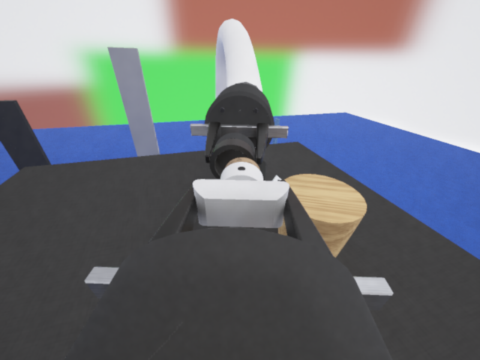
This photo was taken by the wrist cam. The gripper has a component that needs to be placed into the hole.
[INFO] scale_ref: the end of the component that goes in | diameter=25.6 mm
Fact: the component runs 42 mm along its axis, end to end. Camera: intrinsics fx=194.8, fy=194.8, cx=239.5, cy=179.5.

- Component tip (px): (242, 172)
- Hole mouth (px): (232, 166)
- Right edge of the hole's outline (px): (249, 168)
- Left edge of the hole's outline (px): (215, 163)
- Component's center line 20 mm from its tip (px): (241, 189)
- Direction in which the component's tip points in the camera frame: [0.04, -0.55, 0.83]
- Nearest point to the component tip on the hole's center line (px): (231, 172)
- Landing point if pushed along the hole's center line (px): (242, 166)
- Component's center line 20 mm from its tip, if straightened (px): (240, 189)

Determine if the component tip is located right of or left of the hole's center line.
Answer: Right

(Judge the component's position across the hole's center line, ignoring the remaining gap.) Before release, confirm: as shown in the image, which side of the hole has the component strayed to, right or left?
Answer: Right

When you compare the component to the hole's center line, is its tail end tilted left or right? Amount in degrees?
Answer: Right, 1°
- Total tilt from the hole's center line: 1°
